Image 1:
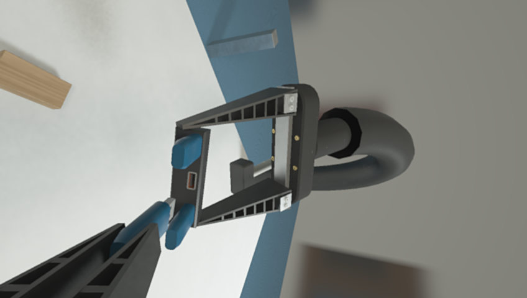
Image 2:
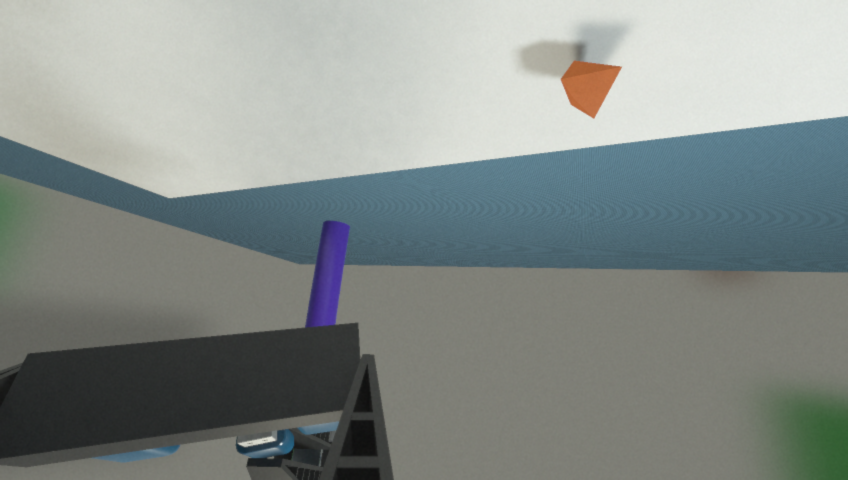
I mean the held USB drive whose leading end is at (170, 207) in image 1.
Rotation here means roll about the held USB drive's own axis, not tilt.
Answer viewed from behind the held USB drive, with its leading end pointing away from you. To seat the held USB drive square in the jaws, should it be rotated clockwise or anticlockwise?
Anticlockwise

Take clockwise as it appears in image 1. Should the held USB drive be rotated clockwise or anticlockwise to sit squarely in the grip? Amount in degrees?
13 degrees anticlockwise

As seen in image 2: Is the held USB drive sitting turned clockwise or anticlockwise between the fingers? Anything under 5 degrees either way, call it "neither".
Anticlockwise
